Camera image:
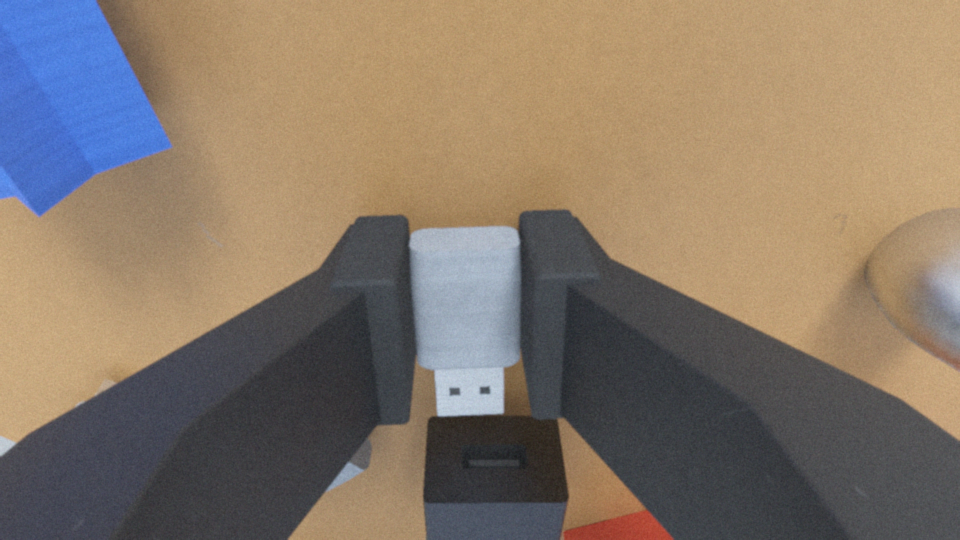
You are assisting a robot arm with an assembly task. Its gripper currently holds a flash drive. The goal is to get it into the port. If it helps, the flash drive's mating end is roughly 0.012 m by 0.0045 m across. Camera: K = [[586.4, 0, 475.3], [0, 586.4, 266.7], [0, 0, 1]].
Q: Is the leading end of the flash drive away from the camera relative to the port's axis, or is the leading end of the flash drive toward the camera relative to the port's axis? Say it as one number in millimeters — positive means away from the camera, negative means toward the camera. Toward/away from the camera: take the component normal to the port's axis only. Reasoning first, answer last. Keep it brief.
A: Leading end at (470, 407), port at (494, 456)
Gap along the axis ≈ 12.0 mm
Pushed straight in, it lands at (470, 446)
Its miss has a component of 9.6 px away from the camera
Scale that way ≈ 4.45 px/mm
Offset = 9.6 / 4.45 = 2.2 mm
Answer: 2.2
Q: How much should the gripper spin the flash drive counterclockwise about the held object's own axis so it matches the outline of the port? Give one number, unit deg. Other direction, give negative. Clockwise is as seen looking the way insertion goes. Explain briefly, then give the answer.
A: Across its leading end, its midline runs from (437, 408) to (502, 406)
Matched to the port, that would run from (437, 408) to (503, 406)
So it's rolled about 1° counterclockwise
Answer: -1
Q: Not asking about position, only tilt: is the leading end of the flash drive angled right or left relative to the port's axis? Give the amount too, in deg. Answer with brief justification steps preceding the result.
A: Leading end at (470, 407)
30 mm back along its center line: (465, 262)
If it were straight, that would be at (471, 282)
The difference has a component of 7.6 px left
At about 6.41 px/mm, that's 7.6 / 6.41 = 1.2 mm
Its rear end leans asin(1.2 / 30) = 2° that way, so its leading end points right
Answer: Right, 2°
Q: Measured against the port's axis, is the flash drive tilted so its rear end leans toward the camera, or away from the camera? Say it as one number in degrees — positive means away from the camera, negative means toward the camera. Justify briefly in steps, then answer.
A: If it were straight, the flash drive would be seen about 38° from end-on
It's seen about 49° from end-on
Its rear end leans 49 - 38 = 11° away from the camera, so its leading end points toward the camera
Answer: 11
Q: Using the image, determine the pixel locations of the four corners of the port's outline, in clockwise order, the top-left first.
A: (461, 444), (526, 444), (528, 468), (461, 468)
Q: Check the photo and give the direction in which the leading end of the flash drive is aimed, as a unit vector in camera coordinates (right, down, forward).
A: [0.02, 0.88, 0.47]
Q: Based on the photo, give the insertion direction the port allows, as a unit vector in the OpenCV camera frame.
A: [-0.01, 0.78, 0.62]
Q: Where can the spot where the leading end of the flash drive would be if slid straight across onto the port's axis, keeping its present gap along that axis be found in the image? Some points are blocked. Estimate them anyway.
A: (496, 417)
